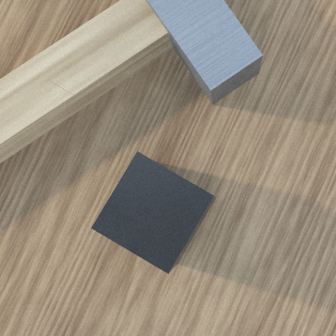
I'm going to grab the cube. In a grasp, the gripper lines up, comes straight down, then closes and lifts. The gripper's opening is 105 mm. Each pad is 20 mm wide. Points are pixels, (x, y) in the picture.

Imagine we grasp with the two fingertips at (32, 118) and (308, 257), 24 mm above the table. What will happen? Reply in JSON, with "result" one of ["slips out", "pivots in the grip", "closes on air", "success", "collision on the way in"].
{"result": "success"}
